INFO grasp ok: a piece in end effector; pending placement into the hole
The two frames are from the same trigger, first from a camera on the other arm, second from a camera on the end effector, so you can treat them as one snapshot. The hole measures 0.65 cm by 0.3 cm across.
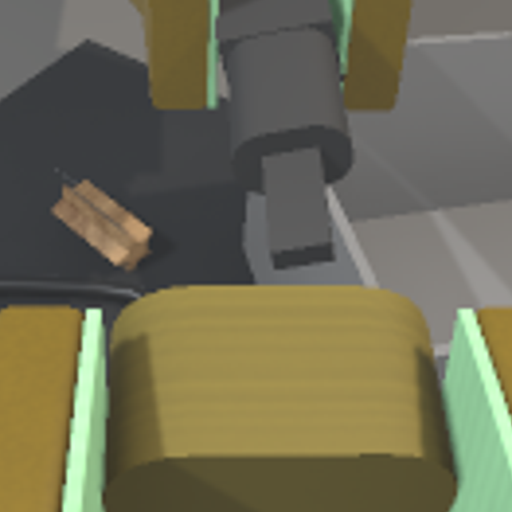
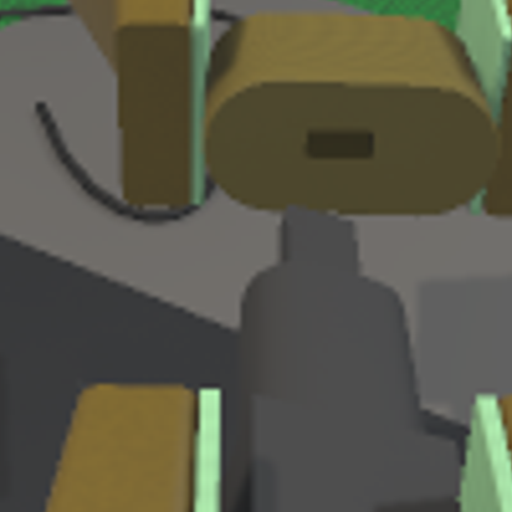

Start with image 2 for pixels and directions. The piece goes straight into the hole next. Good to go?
No. Turn the piece 14° counterclockwise, as seen from its back end. Move the piece 3.0 mm right and 1.6 mm to the near side. Then push it straight in.

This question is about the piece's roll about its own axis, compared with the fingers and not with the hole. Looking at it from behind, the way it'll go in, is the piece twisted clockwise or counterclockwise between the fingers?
clockwise
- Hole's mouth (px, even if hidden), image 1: (285, 335)
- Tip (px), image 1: (302, 256)
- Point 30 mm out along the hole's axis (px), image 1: (266, 126)
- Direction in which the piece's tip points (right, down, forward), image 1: [-0.01, 0.74, -0.68]
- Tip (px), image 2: (316, 224)
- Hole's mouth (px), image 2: (339, 144)
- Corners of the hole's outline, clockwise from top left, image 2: (306, 129), (374, 131), (372, 159), (305, 157)
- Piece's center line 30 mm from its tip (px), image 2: (332, 436)
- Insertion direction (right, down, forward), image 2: [-0.01, -0.62, 0.79]
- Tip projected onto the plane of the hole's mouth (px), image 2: (310, 162)
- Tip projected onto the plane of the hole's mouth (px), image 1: (312, 349)
